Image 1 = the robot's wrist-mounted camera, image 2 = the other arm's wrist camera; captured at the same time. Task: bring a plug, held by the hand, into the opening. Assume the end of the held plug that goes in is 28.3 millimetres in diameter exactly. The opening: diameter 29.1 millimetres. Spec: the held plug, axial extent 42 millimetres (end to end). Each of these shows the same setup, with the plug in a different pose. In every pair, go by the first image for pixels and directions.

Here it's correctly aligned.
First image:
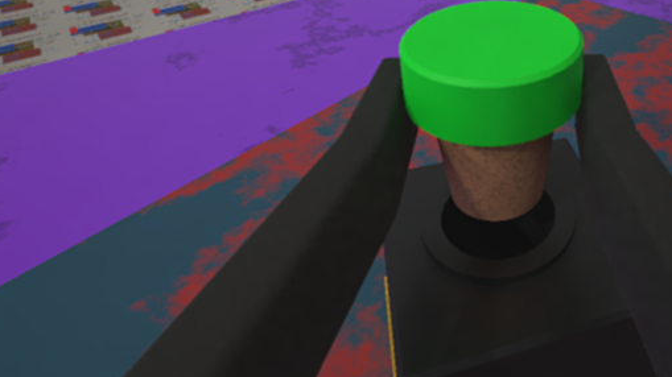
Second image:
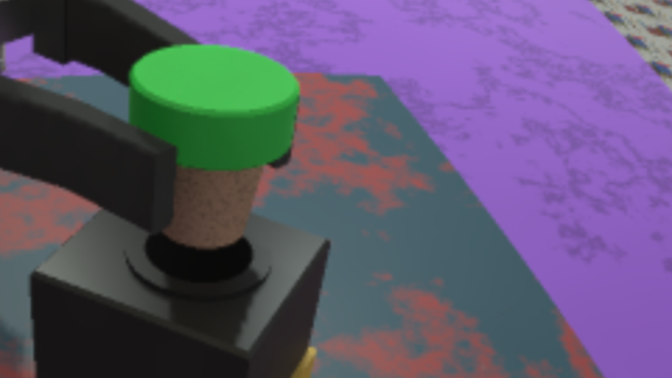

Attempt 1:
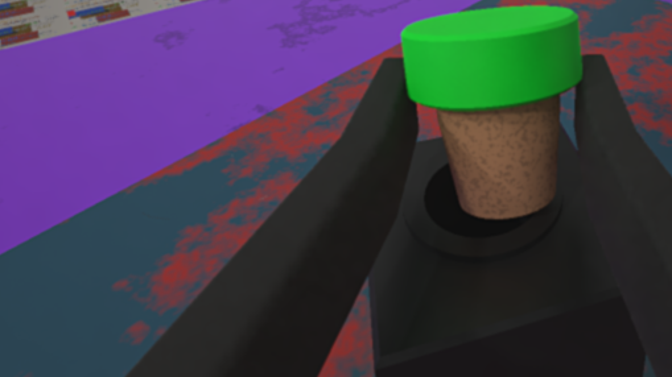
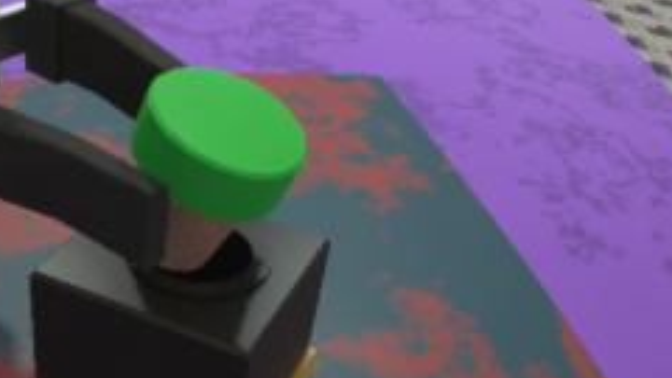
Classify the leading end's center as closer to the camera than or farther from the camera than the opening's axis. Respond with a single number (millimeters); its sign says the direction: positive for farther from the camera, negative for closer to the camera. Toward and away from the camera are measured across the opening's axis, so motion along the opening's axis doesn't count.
-6
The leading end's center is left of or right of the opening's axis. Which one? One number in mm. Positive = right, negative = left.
6
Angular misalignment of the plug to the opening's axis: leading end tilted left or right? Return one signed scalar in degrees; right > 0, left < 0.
4
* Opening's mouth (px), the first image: x=483, y=191
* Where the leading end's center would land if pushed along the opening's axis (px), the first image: x=508, y=206
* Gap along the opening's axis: 4 mm

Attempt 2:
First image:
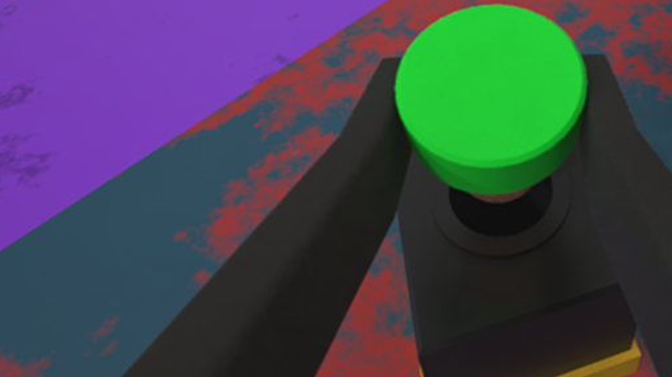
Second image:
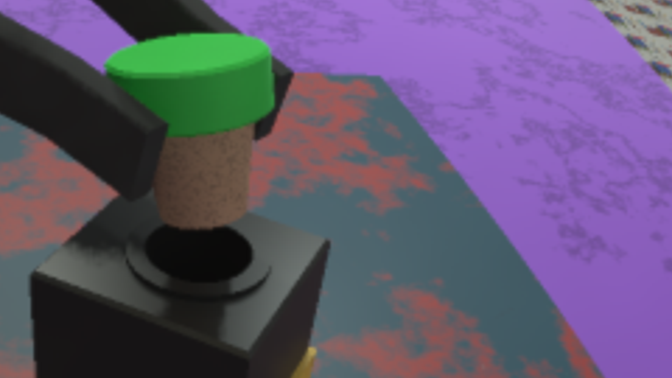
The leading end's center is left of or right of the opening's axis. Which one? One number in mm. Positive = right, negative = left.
0
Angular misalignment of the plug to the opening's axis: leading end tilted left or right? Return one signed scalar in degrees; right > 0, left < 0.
1
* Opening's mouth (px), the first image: x=501, y=188
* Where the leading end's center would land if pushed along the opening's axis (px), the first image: x=500, y=188
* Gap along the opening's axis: 13 mm

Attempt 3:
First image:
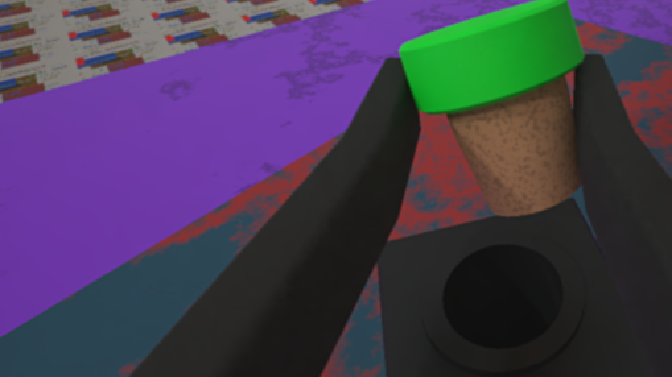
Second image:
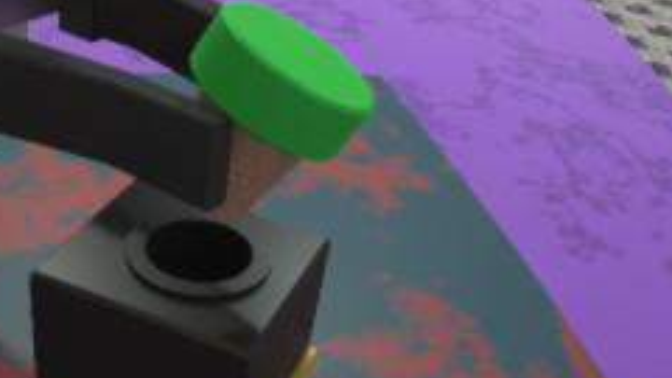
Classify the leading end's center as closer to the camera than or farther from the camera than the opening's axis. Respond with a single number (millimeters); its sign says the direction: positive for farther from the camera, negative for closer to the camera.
6
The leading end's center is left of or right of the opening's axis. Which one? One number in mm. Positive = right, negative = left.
8
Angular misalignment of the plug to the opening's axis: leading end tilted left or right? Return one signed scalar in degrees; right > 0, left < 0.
16
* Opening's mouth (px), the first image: x=503, y=291
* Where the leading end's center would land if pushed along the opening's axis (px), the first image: x=536, y=269
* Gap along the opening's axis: 25 mm
